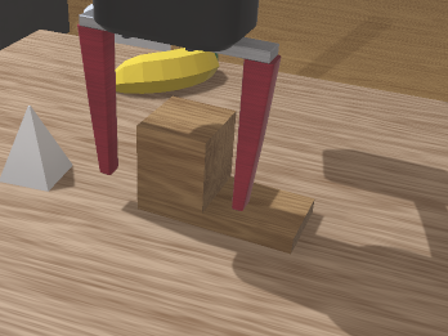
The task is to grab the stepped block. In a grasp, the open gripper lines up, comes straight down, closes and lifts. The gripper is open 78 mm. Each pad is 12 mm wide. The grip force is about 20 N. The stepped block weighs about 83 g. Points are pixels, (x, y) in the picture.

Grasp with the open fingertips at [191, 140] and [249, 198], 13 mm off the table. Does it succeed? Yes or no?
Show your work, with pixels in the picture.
Way in: clear.
The fingers overlap it by 44 mm from their tips.
They meet a corner or a slope.
That's too steep for friction to hold.
Answer: No
